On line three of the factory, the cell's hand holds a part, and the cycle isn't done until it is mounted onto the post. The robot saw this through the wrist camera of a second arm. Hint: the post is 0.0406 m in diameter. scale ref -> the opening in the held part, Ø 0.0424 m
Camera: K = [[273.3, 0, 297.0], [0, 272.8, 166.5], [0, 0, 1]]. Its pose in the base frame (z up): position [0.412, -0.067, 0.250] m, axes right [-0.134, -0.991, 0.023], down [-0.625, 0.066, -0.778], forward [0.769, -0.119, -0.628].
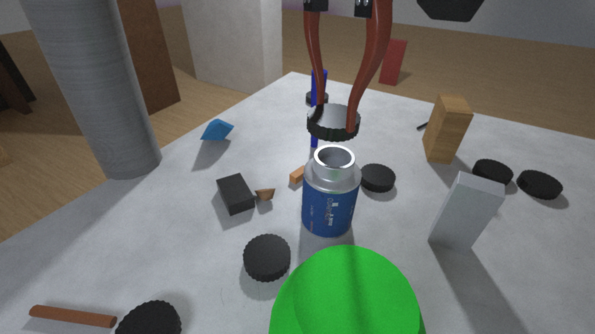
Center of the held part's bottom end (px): (332, 127)
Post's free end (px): (334, 156)
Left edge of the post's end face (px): (314, 153)
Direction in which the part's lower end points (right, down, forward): [-0.02, 0.78, 0.63]
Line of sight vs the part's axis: 60°
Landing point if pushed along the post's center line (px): (329, 153)
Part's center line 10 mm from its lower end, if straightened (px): (333, 118)
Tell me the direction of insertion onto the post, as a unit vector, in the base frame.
[0.00, 0.00, -1.00]
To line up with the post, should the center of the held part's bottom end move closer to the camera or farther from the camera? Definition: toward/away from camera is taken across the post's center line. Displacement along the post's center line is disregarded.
Closer
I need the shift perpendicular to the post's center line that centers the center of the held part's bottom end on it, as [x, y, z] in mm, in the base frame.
[-5.2, -3.9, 0.0]
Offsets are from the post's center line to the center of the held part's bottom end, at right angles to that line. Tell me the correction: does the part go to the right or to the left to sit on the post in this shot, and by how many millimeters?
To the right, 5.3 millimeters
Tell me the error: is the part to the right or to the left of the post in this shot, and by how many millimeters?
To the left, 5.3 millimeters
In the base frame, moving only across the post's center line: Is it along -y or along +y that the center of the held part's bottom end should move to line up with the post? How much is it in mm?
-y, 3.9 mm
